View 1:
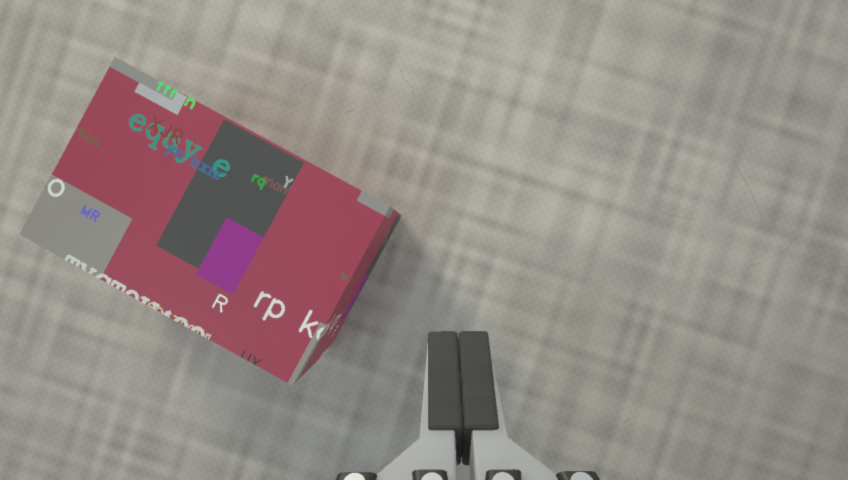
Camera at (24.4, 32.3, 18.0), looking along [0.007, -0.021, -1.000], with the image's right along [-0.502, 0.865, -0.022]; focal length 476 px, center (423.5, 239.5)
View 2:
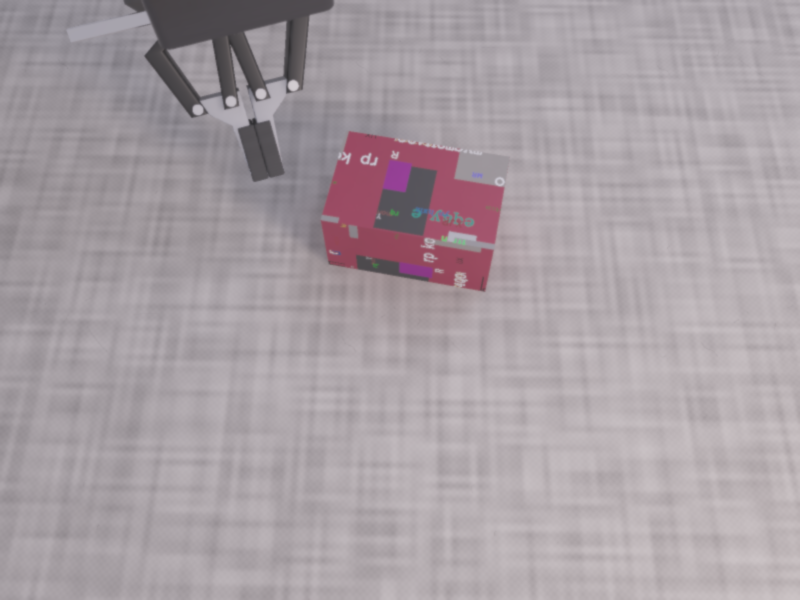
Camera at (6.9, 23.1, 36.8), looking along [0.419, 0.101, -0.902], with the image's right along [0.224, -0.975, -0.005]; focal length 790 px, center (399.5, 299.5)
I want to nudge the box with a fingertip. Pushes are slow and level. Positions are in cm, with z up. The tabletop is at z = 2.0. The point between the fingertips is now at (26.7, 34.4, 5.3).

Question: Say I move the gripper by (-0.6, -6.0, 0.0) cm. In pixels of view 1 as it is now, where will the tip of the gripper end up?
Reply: (277, 220)

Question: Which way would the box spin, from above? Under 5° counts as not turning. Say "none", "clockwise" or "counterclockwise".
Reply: counterclockwise
